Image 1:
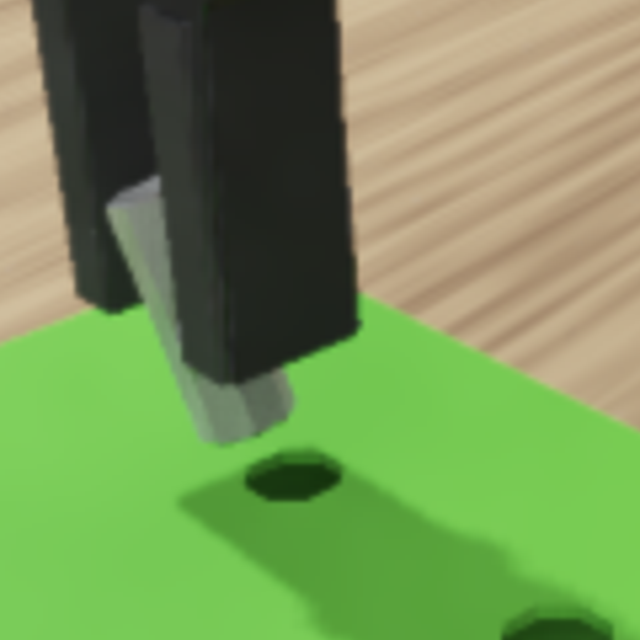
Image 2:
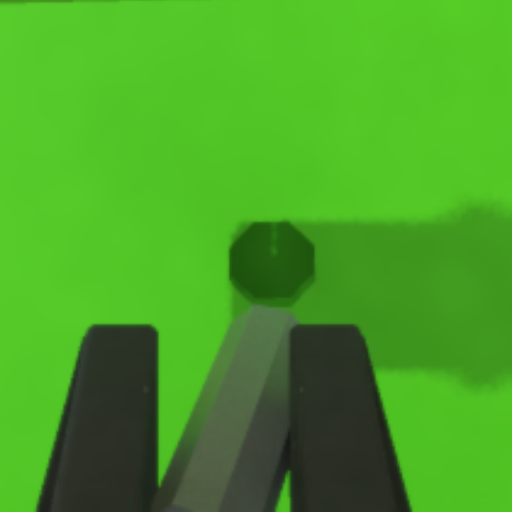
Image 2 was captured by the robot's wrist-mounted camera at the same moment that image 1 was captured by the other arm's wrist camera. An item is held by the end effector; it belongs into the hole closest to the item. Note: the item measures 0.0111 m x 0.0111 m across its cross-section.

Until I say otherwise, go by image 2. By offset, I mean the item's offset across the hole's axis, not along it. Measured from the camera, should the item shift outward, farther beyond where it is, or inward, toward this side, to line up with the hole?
Inward

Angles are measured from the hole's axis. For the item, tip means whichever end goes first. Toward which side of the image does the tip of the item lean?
Right

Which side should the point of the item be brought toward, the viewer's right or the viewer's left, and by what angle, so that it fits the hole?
The viewer's left, 18.7°

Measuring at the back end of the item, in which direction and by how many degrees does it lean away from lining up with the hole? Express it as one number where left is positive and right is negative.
+18.7°

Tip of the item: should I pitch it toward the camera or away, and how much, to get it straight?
Away, 4.7°

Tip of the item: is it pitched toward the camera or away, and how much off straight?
Toward, 4.7°
